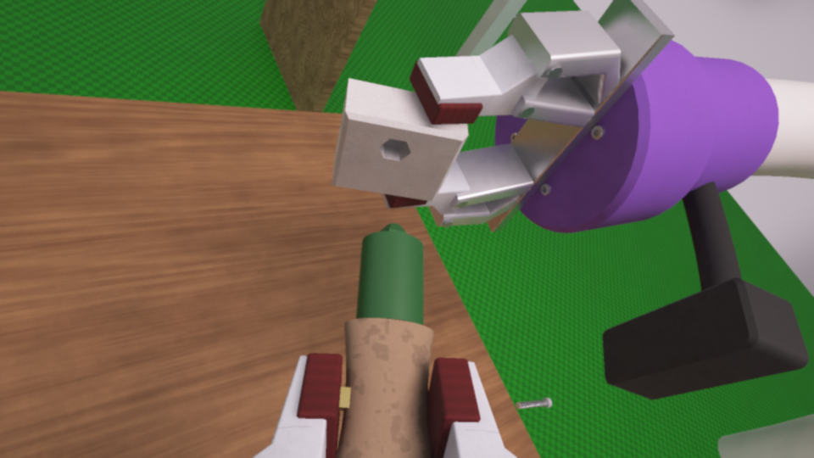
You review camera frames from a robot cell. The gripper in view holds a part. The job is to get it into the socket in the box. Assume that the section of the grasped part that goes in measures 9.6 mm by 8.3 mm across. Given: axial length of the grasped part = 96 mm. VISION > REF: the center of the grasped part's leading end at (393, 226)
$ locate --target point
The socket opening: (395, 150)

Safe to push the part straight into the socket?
No. Turn the part 4° counterclockwise, as seen from its tail end. Then slide it straight in.
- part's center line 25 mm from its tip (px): (390, 310)
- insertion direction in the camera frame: [0.00, -0.85, 0.53]
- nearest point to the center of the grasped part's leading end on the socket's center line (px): (393, 226)
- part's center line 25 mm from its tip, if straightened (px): (392, 309)
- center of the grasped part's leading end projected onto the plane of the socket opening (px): (394, 150)
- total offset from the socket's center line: 0.0 mm
